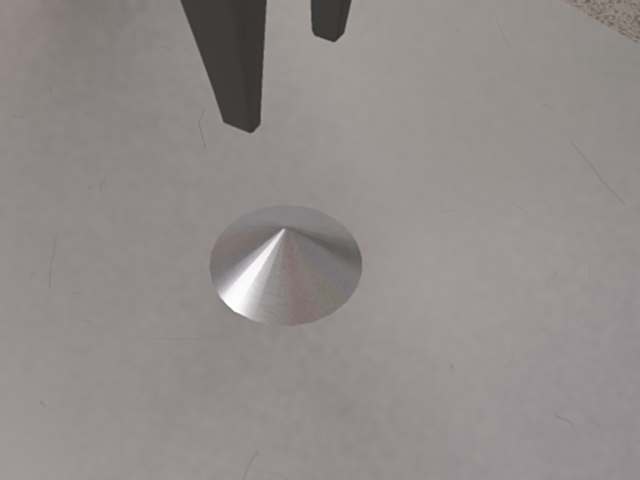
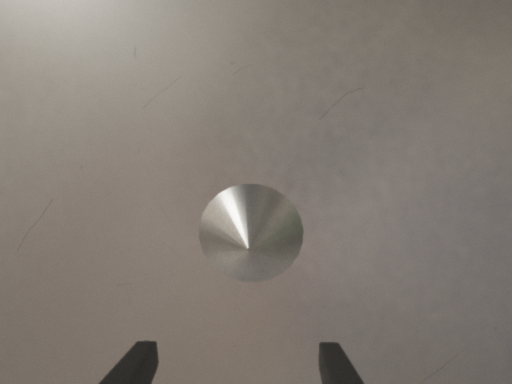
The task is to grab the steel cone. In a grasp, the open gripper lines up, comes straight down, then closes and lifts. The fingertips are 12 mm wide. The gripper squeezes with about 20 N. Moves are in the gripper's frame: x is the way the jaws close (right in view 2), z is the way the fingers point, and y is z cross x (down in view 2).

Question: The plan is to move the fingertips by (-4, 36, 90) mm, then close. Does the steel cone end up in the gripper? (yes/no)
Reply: no
